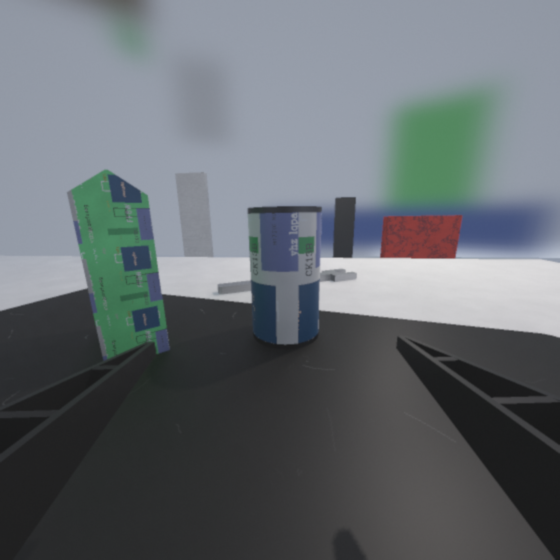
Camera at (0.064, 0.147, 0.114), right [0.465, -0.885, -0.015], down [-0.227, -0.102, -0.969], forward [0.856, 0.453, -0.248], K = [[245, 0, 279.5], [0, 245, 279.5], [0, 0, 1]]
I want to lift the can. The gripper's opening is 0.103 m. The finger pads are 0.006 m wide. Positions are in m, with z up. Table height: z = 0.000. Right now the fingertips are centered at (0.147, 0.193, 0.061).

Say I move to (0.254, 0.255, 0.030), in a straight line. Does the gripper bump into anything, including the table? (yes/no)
yes

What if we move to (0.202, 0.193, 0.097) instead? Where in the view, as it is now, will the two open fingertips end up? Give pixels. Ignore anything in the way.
(232, 248) and (408, 245)

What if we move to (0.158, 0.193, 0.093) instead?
(168, 269) and (405, 264)
